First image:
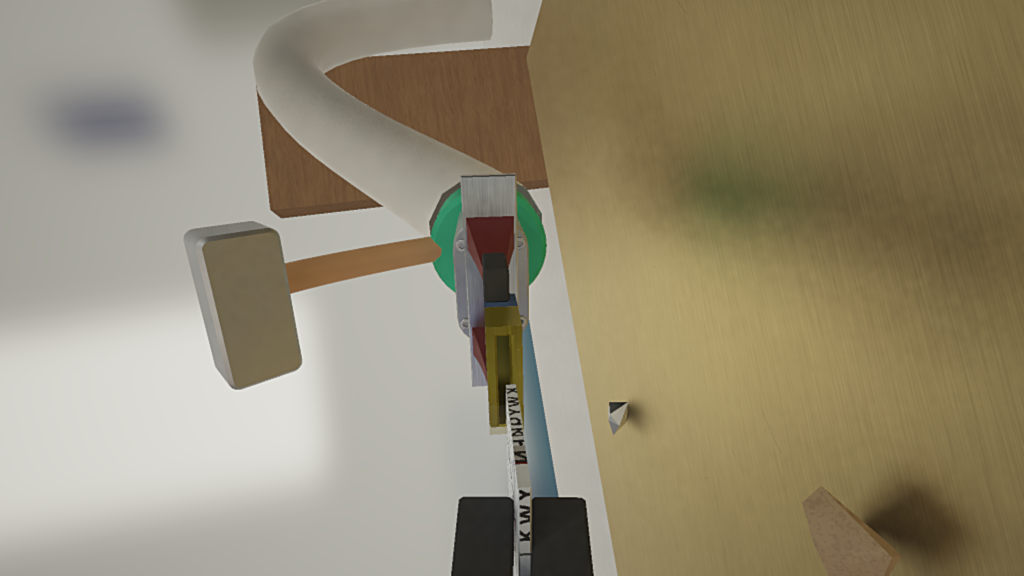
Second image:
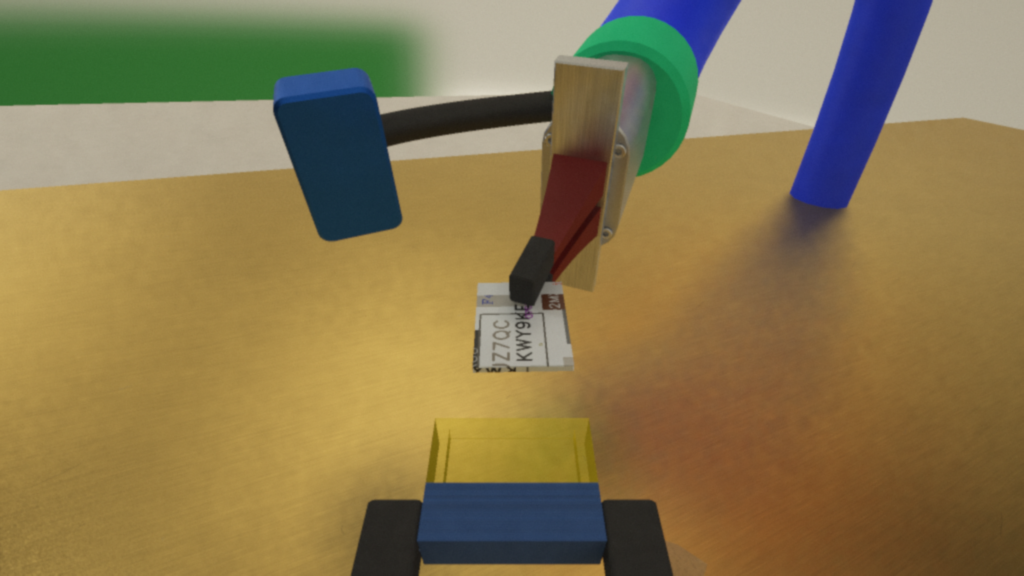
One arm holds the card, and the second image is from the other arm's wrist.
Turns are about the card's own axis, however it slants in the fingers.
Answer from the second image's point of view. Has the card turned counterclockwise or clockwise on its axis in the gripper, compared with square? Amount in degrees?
0 degrees
